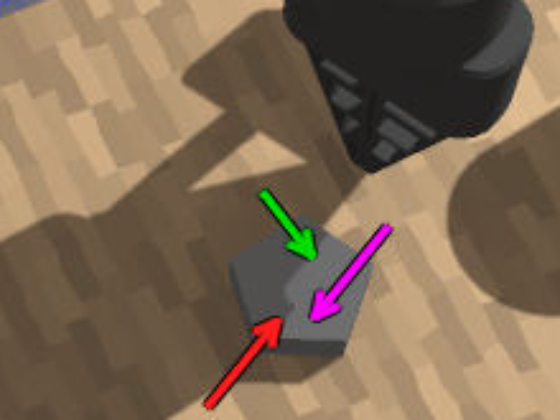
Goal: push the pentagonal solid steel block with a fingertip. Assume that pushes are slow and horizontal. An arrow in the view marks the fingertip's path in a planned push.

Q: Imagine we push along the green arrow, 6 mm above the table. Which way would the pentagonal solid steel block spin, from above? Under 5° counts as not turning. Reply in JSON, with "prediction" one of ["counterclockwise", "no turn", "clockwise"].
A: {"prediction": "clockwise"}
